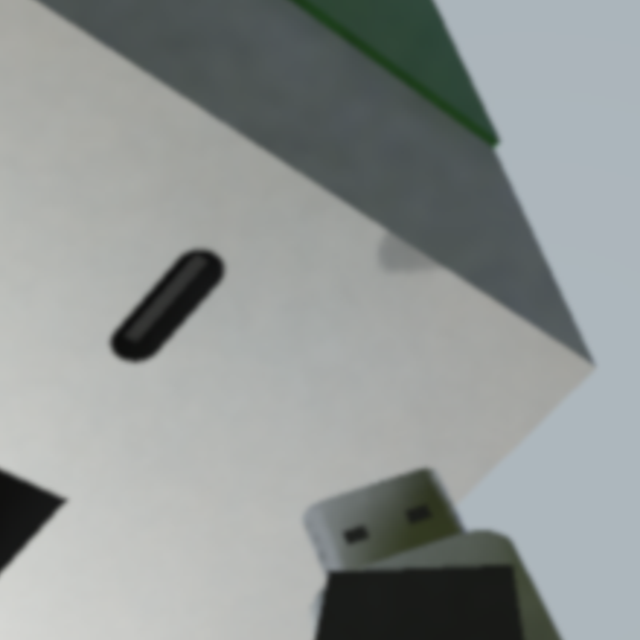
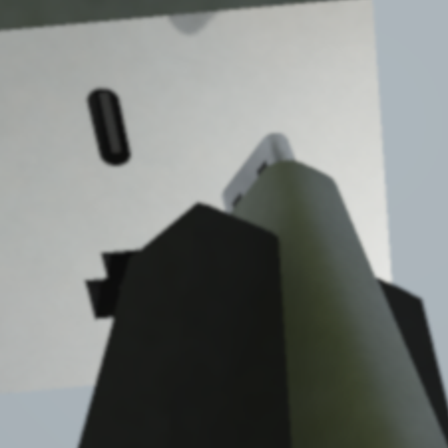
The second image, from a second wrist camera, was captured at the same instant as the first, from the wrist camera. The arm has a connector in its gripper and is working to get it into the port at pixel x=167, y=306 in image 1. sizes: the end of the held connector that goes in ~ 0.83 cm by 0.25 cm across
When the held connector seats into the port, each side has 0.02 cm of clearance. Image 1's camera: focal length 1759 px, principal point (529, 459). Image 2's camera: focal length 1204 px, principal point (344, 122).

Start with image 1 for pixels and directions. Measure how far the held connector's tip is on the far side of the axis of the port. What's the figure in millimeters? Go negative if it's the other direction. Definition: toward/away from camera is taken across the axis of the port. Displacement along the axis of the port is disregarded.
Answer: 10.0
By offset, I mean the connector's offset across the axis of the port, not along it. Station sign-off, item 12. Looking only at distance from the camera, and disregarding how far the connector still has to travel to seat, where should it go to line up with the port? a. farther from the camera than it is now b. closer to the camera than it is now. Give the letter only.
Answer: b
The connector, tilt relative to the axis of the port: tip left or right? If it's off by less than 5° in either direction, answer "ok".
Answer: left
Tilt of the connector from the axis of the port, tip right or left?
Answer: left
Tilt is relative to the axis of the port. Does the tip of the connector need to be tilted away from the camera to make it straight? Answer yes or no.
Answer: yes
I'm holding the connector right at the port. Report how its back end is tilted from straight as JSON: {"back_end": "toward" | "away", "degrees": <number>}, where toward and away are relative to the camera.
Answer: {"back_end": "away", "degrees": 8}
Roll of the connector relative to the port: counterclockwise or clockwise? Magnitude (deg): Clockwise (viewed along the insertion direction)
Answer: clockwise, 41°
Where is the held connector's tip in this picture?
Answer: (370, 495)
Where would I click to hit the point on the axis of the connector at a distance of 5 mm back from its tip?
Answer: (399, 560)
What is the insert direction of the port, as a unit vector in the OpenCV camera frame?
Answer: [-0.25, -0.64, 0.73]
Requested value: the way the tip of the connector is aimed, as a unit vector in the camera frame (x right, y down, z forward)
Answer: [-0.38, -0.70, 0.60]
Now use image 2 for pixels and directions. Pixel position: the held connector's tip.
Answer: (254, 168)
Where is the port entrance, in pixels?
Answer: (109, 128)
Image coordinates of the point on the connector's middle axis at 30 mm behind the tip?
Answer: (341, 429)
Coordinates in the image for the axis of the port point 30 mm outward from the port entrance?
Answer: (65, 370)
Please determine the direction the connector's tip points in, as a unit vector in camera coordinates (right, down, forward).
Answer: [-0.25, -0.54, 0.81]
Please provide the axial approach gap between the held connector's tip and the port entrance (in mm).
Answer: 8.1 mm
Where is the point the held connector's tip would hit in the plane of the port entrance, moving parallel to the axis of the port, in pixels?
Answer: (254, 115)
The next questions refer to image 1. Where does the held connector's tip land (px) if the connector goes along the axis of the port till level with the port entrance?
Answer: (345, 408)
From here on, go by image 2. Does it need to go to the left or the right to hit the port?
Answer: left
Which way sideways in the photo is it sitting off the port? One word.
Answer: right
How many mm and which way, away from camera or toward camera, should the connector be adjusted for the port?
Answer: 2.9 mm away from the camera.
